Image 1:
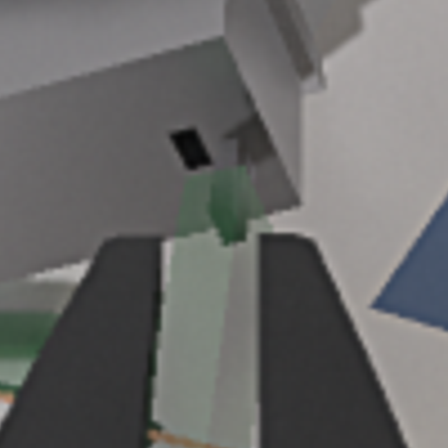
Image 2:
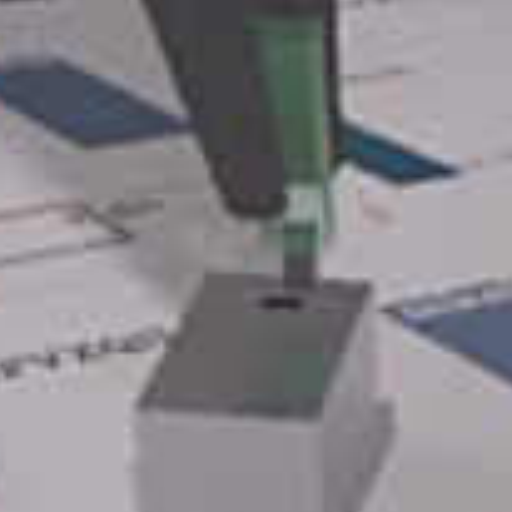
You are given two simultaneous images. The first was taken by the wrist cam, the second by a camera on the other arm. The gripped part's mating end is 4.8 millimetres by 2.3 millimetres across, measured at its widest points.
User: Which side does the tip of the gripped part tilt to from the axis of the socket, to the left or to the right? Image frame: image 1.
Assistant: right

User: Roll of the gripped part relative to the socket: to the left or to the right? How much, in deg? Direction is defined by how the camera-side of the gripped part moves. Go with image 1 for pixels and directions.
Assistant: Unclear from this view: somewhere between 13 degrees left and 17 degrees right. I'd look again from closer, or from another side.

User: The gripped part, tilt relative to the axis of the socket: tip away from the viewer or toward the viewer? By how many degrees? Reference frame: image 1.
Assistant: toward, 1 degree

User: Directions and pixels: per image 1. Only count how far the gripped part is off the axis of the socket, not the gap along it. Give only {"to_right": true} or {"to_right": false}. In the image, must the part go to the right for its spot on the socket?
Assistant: {"to_right": false}

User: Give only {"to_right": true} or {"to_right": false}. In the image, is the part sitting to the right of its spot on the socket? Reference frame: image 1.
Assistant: {"to_right": true}

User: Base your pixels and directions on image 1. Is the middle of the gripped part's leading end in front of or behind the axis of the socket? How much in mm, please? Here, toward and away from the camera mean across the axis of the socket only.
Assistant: 0 mm

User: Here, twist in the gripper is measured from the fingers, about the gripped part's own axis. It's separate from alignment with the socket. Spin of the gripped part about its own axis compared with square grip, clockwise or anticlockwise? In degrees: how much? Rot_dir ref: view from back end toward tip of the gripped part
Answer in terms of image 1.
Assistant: Can't tell exactly from this view: probably between 6 degrees clockwise and 24 degrees anticlockwise. I'd look again from closer, or from another side.
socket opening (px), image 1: [191, 149]
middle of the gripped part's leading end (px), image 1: [237, 154]
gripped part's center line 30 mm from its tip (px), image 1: [202, 398]
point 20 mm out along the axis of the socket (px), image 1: [178, 299]
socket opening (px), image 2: [282, 303]
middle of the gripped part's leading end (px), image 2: [303, 288]
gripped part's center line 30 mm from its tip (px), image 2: [285, 90]
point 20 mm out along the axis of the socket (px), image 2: [274, 168]
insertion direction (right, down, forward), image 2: [0.00, 0.83, 0.57]
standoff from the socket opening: 0 mm
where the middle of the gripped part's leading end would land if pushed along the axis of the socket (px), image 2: [303, 290]
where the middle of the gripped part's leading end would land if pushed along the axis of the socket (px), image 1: [237, 152]

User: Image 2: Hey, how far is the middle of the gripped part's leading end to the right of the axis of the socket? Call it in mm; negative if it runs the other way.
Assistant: +3

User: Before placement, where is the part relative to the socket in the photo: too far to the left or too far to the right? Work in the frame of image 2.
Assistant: It's too far to the right.

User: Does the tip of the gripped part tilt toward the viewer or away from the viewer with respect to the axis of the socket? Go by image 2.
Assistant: away

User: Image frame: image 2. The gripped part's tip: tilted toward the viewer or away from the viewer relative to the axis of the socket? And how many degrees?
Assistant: away, 4 degrees
